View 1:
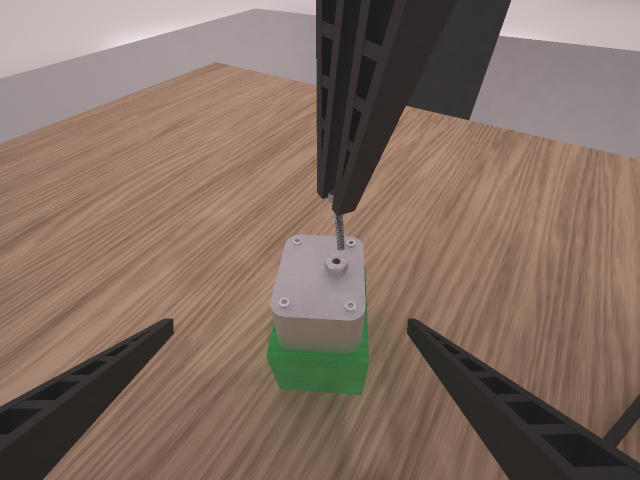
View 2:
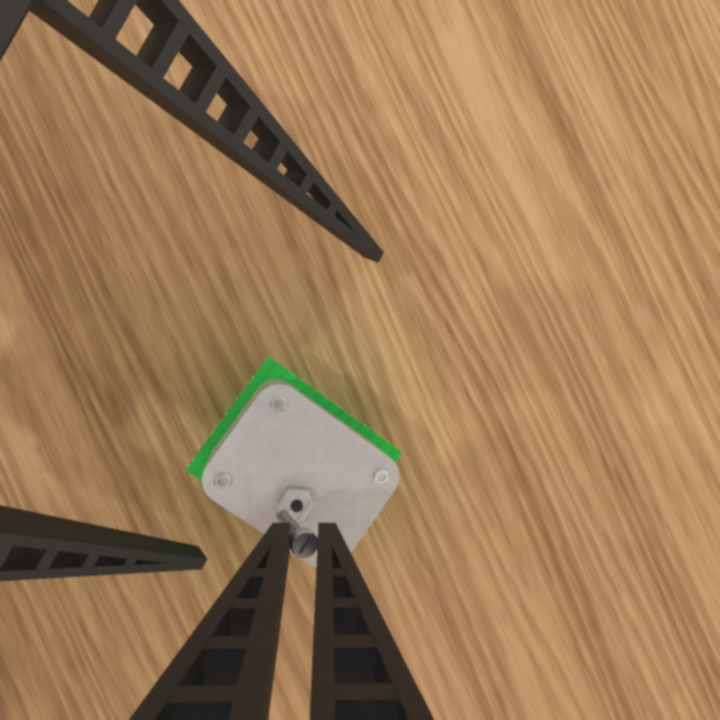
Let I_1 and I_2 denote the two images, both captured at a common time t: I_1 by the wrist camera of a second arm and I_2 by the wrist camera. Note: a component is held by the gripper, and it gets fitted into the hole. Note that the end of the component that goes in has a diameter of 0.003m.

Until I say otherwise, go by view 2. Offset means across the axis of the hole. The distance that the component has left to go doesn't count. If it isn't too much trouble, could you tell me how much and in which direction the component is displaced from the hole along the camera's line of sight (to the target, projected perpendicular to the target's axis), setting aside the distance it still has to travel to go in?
1.7 mm toward the camera
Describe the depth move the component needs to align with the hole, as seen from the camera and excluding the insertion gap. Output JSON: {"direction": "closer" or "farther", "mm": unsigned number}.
{"direction": "farther", "mm": 1.7}
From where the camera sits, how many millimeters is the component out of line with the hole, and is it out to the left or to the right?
3.9 mm, to the left
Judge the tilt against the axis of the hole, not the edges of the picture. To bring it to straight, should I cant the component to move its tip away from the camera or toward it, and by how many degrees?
Tip away from the camera, 2.0°
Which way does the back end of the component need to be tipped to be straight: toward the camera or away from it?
The back end needs to be tipped toward the camera.
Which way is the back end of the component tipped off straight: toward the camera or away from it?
The back end is tipped away from the camera.
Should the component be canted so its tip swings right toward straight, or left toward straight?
Right
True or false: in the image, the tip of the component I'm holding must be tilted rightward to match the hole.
True
